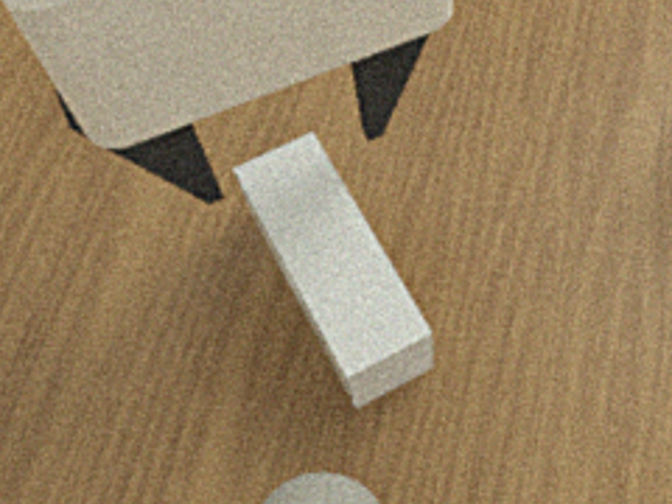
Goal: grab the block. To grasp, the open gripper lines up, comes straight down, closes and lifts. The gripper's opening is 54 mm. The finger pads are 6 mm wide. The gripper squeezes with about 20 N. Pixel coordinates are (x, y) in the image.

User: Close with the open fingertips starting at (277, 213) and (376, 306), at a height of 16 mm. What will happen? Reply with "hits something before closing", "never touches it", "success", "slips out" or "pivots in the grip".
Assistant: hits something before closing
